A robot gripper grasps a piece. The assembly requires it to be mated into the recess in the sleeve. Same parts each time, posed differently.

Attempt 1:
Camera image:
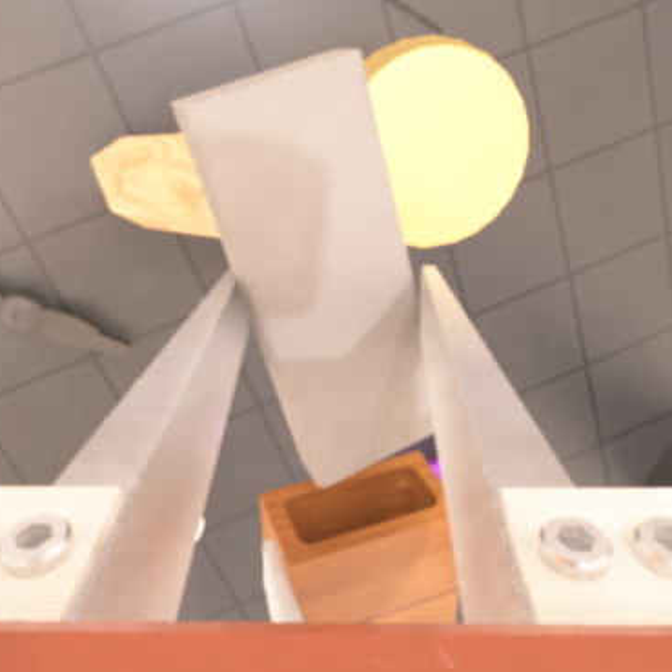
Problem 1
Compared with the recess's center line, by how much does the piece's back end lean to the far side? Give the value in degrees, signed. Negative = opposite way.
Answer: -1

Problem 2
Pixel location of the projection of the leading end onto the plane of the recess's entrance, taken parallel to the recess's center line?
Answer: (372,488)

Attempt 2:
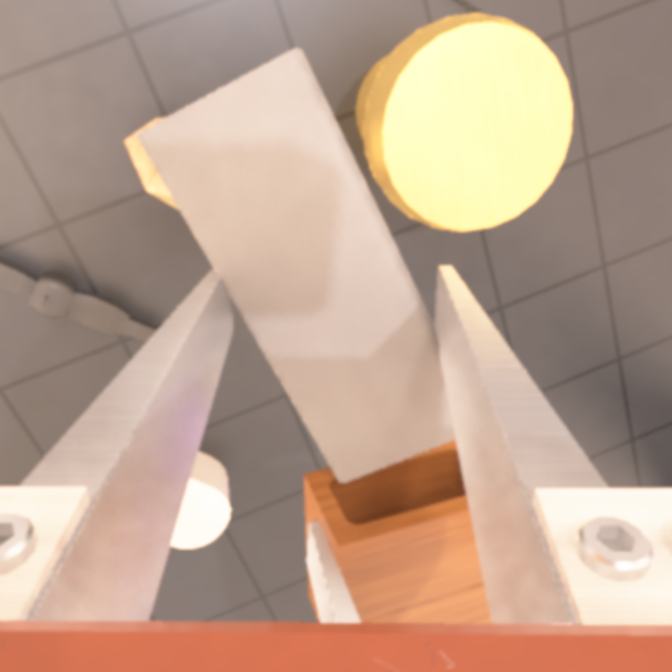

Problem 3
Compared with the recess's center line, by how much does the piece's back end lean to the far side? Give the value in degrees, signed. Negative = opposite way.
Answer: 3

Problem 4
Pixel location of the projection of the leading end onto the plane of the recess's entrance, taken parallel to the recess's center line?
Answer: (403,476)

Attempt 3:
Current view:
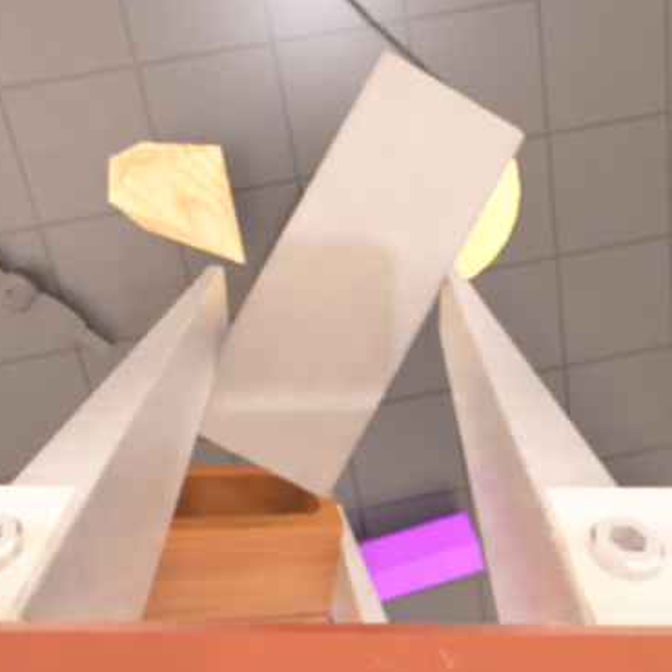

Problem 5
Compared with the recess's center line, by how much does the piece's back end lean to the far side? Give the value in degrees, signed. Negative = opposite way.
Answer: 18

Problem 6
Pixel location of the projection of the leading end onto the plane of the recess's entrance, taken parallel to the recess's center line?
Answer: (247,525)

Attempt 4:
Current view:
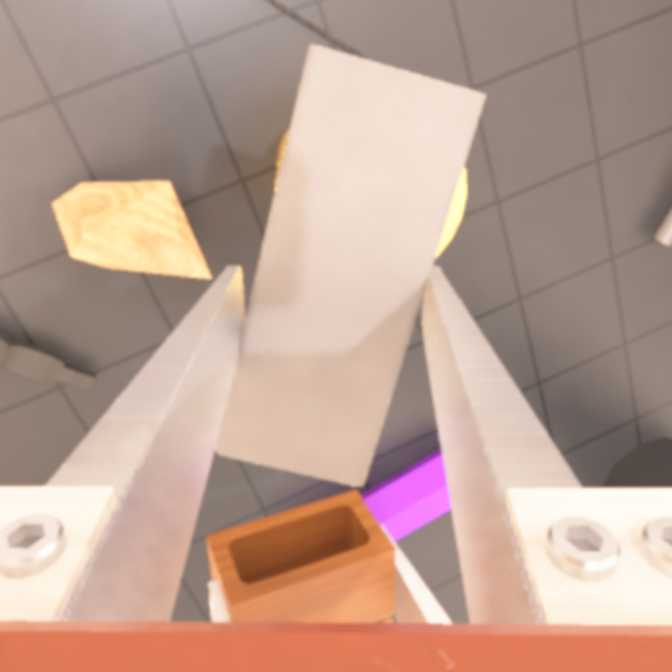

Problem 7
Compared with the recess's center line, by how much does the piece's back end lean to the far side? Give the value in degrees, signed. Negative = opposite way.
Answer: 9

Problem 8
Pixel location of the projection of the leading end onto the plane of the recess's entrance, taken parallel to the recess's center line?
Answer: (297,565)

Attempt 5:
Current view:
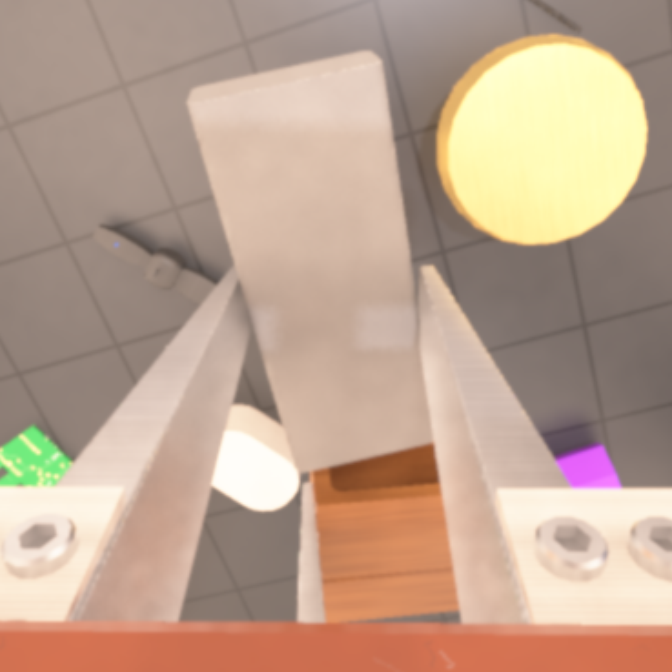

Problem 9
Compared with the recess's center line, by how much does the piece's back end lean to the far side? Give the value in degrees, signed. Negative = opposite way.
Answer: -4

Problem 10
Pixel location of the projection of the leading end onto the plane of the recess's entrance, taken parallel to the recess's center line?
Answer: (362,482)

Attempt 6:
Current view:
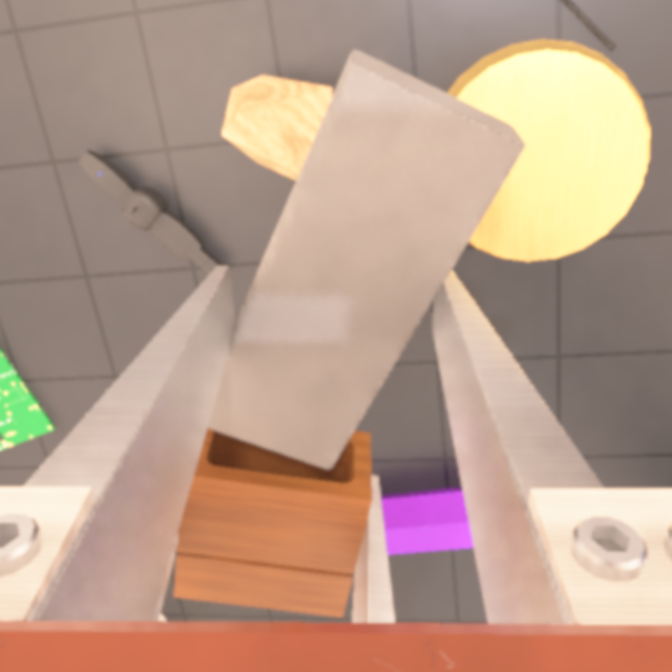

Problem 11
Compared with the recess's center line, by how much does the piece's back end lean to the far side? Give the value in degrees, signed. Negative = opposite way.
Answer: -3

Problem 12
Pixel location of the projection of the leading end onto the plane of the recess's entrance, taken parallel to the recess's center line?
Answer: (266,448)

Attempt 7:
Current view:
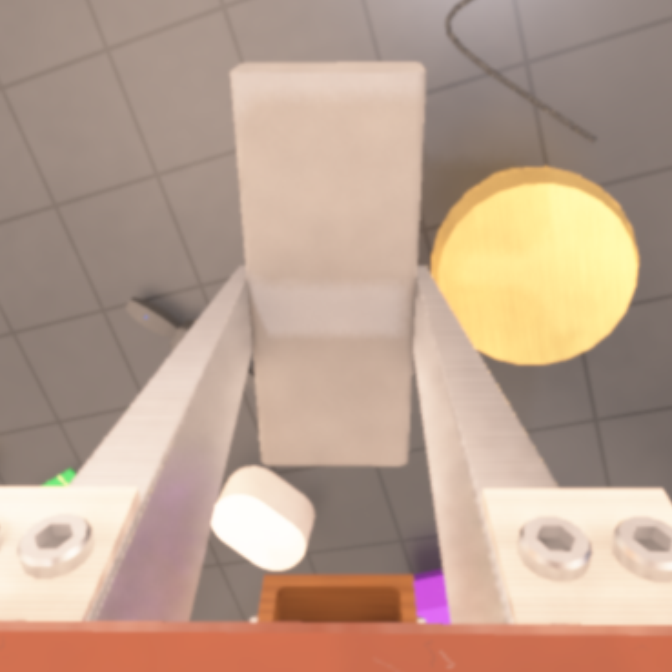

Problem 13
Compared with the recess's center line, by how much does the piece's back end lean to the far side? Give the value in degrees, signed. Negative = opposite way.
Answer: 0

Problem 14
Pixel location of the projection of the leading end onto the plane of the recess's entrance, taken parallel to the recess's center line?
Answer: (337,609)
